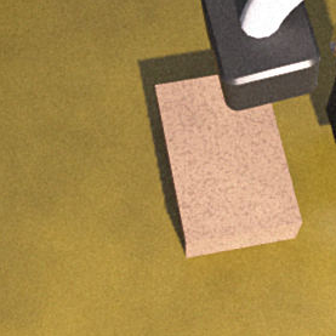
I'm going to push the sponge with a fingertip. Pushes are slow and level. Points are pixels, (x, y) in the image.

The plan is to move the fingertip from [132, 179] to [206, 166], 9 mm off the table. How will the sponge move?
It slides along with almost no turn.

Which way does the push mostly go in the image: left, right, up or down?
right
